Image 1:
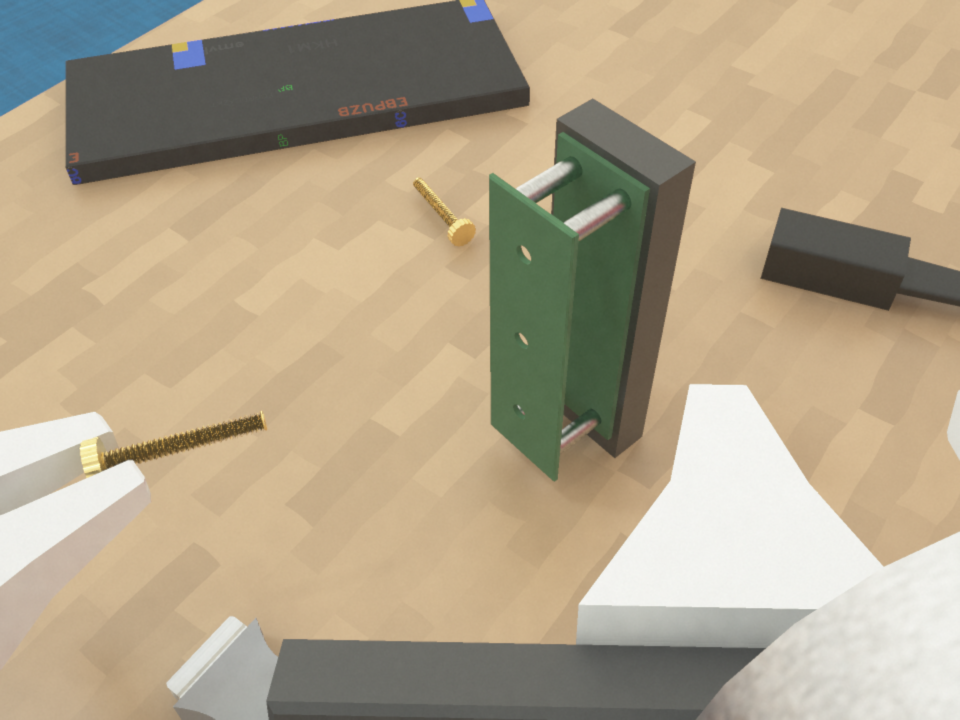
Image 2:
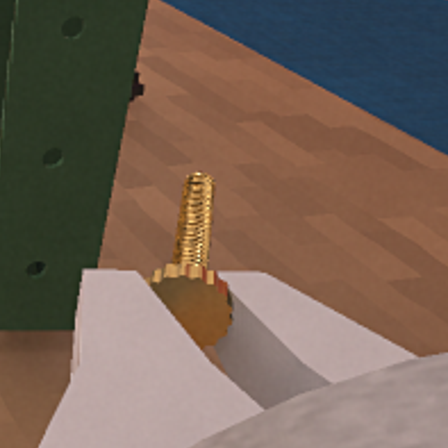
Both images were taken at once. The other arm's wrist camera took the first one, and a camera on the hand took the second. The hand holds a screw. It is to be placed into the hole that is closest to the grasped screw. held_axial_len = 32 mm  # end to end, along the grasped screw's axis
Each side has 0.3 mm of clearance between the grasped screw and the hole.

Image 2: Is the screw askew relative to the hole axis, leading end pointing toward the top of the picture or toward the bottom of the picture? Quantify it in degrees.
0°
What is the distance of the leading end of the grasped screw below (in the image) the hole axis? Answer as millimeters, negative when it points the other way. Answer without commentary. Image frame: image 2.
0
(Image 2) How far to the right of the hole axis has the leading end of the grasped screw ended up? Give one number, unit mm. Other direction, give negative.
0
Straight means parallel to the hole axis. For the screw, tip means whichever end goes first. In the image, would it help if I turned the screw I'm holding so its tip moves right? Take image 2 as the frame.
No
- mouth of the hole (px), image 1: [523, 254]
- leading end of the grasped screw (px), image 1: [265, 420]
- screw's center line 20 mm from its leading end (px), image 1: [156, 448]
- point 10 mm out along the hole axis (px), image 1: [488, 276]
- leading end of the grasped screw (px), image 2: [199, 184]
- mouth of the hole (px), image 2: [73, 28]
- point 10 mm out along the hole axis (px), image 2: [86, 45]
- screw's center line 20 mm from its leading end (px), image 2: [190, 258]
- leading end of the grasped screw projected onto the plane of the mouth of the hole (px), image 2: [74, 28]
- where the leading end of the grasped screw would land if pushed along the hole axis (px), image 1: [524, 255]
